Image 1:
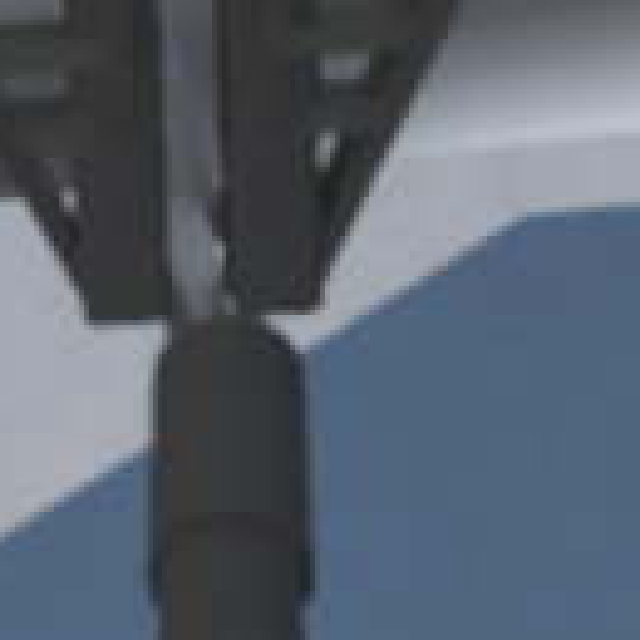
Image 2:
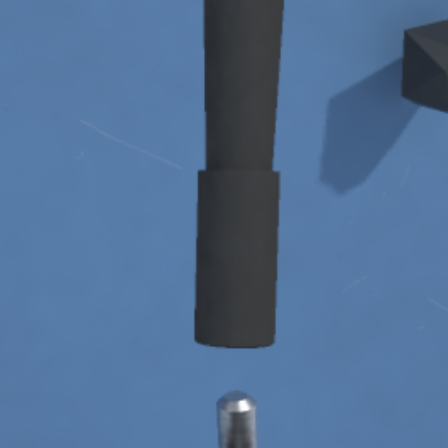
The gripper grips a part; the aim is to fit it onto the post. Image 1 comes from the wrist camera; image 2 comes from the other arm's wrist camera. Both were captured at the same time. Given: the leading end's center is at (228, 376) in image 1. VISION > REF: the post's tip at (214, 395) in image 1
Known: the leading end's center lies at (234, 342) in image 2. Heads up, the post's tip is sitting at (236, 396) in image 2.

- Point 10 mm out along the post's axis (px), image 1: (225, 443)
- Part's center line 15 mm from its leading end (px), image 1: (229, 500)
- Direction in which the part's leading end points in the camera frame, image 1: [0.06, -0.65, 0.76]
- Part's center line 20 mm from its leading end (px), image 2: (238, 198)
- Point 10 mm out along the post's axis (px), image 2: (233, 333)
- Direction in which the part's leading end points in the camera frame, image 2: [-0.02, 1.00, 0.09]
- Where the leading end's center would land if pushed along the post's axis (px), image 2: (237, 412)
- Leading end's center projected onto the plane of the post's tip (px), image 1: (216, 327)
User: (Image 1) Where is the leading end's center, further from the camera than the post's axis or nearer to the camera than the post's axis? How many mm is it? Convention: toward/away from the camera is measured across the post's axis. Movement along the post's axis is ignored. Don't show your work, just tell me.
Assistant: 5 mm nearer
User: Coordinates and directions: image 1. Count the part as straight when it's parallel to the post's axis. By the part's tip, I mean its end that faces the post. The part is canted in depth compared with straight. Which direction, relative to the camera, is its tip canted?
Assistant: Toward the camera
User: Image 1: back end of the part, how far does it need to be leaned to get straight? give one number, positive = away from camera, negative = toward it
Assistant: -13°
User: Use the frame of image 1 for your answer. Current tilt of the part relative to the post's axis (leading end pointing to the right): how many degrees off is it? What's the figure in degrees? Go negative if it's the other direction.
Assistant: 7
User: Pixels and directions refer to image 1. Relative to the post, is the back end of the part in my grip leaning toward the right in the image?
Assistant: No
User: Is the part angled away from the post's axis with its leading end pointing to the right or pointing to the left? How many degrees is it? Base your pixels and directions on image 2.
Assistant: 4 degrees left
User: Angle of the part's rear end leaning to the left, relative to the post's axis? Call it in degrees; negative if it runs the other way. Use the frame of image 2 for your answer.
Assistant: -4
